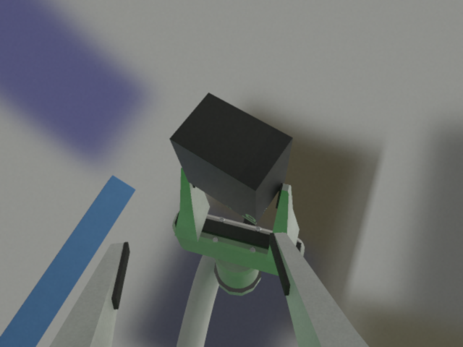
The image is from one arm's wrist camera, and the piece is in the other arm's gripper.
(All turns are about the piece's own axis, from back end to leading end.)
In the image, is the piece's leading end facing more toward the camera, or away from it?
Toward
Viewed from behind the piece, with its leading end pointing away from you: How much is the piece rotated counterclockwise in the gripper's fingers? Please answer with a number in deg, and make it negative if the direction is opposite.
19
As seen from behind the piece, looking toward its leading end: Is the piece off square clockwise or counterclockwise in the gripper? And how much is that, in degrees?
19° counterclockwise
